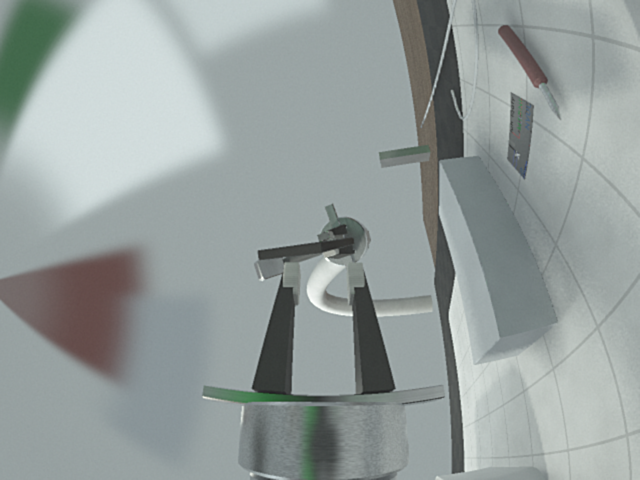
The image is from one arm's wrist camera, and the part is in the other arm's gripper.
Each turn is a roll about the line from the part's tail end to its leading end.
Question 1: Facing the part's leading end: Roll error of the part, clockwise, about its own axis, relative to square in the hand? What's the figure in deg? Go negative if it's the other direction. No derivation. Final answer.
12
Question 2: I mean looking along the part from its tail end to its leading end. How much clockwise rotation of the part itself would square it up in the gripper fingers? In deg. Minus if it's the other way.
12
